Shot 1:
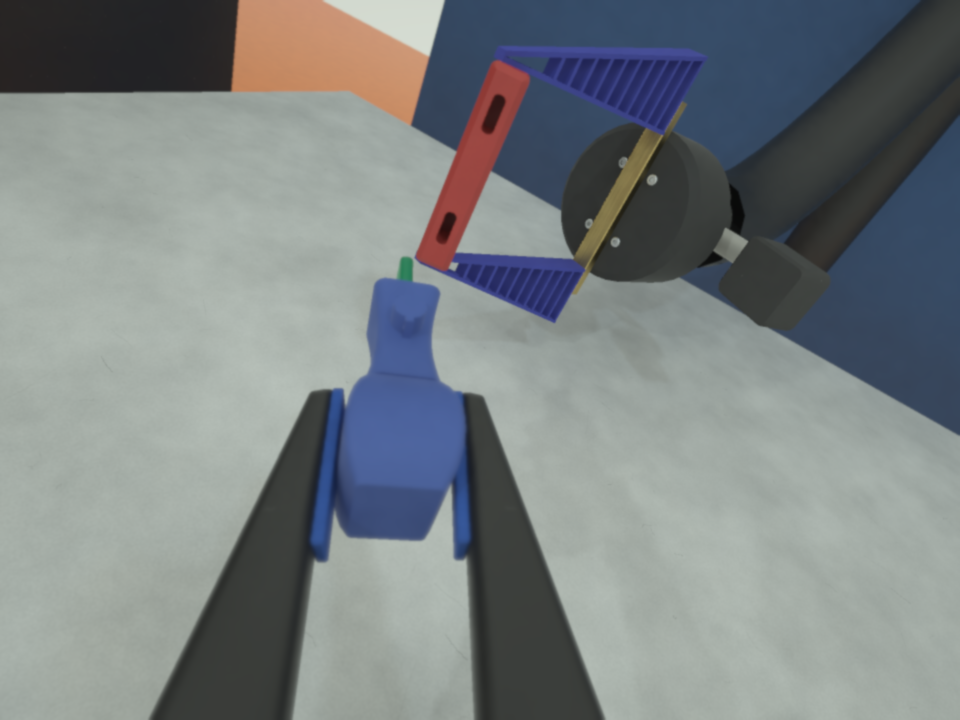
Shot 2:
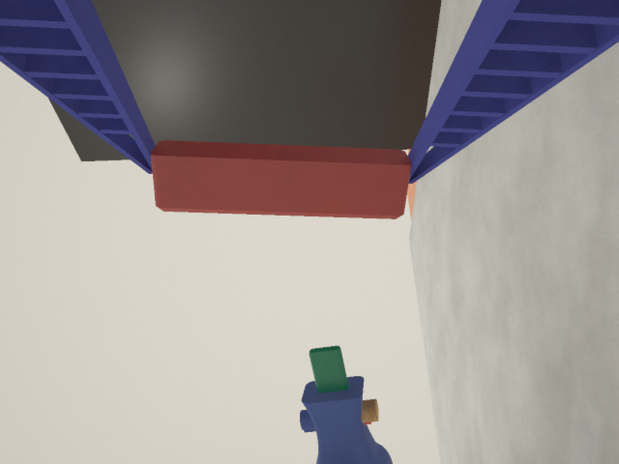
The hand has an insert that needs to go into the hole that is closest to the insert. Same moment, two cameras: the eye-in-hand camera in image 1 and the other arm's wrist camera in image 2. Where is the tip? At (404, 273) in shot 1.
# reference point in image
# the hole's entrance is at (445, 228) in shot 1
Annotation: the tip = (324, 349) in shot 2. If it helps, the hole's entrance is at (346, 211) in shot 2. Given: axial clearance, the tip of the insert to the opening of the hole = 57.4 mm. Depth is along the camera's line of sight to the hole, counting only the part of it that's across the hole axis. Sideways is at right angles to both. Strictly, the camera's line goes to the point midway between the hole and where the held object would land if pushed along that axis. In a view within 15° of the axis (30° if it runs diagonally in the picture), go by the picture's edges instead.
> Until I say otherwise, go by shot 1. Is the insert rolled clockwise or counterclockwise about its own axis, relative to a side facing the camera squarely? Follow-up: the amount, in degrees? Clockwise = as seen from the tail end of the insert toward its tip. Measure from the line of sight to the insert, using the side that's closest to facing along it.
7.0 degrees clockwise
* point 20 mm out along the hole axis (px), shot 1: (437, 246)
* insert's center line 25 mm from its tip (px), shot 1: (400, 341)
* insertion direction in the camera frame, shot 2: [0.05, -0.89, -0.46]
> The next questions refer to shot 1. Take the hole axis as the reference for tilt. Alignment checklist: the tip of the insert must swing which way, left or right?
right
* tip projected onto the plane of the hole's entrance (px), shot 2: (336, 204)
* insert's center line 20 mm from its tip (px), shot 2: (335, 398)
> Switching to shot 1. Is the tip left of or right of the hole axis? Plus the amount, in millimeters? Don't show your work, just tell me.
5.2 mm left
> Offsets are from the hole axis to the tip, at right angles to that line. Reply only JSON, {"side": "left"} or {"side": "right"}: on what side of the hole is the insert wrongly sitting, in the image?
{"side": "left"}
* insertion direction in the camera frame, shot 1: [0.08, -0.49, 0.87]
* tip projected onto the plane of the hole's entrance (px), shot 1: (436, 215)
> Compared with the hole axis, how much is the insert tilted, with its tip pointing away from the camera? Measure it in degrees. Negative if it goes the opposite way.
-13.3
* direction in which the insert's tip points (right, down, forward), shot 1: [-0.06, -0.75, 0.66]
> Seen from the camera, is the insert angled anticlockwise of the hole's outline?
Yes
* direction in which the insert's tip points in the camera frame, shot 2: [-0.20, -0.96, -0.22]
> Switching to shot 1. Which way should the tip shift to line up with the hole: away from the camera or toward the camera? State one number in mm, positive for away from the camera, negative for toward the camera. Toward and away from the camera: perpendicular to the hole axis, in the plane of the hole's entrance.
2.5
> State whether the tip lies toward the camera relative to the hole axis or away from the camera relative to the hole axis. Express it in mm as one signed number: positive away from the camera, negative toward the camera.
-2.5
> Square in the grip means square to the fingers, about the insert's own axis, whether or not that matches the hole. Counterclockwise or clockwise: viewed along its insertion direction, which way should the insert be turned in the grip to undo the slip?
It should be turned counterclockwise in the grip.
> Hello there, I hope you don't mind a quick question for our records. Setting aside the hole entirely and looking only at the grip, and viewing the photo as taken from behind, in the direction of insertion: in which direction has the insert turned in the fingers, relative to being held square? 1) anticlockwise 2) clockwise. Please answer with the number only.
2
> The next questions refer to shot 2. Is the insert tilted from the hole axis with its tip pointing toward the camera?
no
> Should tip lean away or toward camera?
toward
